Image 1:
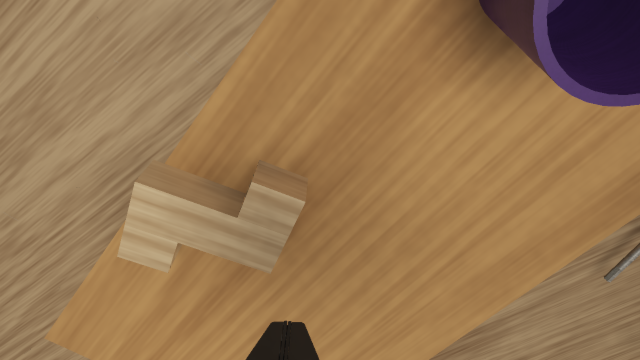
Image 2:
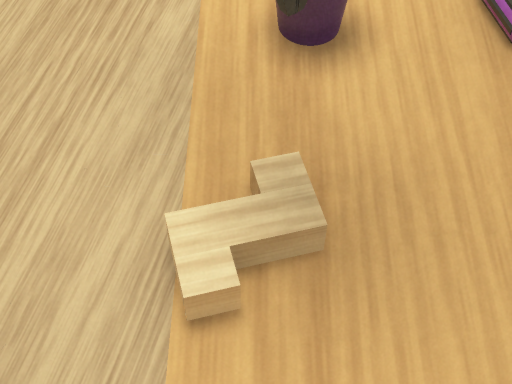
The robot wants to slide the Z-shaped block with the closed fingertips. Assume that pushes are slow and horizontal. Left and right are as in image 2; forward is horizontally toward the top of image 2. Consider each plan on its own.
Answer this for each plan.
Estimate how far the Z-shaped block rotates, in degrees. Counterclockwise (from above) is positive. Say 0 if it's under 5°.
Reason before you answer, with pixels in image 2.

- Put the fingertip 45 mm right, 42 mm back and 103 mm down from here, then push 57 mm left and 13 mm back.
Center of mass: (245, 232)
Path: (367, 213) to (263, 232)
The line of the push goes through the center of mass.
That leaves almost no lever to turn it.
Answer: 0

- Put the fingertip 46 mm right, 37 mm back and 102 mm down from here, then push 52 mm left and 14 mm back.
Center of mass: (245, 232)
Path: (367, 205) to (273, 225)
Looking along the push, its line passes 1 mm right of the center of mass.
That leaves almost no lever to turn it.
Answer: 0

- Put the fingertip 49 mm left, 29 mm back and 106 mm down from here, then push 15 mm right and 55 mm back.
Center of mass: (245, 232)
Path: (196, 195) to (219, 282)
Looking along the push, its line passes 20 mm right of the center of mass.
Pushing on the right turns it counterclockwise.
Answer: 44
